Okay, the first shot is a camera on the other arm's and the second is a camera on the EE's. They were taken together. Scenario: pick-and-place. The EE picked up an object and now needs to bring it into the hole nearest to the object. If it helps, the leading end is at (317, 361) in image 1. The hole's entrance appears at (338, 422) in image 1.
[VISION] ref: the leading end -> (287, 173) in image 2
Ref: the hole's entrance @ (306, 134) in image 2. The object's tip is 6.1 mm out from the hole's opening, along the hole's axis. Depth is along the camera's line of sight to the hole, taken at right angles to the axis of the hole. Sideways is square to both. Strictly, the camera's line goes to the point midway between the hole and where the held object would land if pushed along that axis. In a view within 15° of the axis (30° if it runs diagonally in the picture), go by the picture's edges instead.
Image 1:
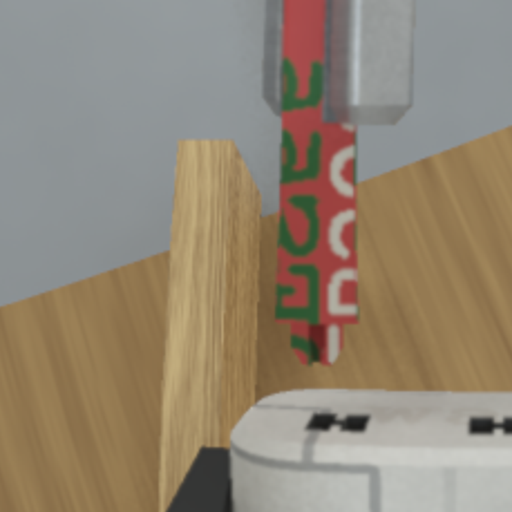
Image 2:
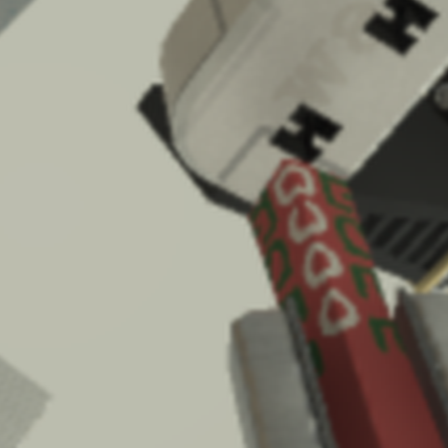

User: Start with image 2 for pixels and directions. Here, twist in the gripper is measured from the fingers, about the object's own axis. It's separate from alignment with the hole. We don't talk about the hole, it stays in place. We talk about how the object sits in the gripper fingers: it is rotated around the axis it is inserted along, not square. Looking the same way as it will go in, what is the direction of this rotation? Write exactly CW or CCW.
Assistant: CW
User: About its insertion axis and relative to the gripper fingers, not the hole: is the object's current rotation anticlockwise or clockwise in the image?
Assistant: clockwise
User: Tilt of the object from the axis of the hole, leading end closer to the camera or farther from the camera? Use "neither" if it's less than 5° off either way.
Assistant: neither
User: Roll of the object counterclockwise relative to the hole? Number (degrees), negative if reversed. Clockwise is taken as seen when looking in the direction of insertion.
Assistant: 8
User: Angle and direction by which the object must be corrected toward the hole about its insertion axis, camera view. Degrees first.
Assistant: 8° clockwise
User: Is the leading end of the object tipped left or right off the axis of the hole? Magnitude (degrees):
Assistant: left, 1°
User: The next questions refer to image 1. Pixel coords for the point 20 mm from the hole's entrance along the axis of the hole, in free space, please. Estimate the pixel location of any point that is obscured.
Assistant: (335, 236)
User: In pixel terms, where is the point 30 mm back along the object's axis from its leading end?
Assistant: (320, 79)
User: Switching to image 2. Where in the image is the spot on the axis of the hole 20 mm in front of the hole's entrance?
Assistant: (344, 247)
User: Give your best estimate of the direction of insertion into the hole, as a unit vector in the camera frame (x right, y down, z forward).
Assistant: [-0.01, -0.59, 0.81]
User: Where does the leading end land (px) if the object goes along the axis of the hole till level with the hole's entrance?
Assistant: (277, 141)
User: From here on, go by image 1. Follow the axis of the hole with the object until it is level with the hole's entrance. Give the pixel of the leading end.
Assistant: (318, 415)
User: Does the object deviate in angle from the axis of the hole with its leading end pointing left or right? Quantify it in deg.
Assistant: left, 1°
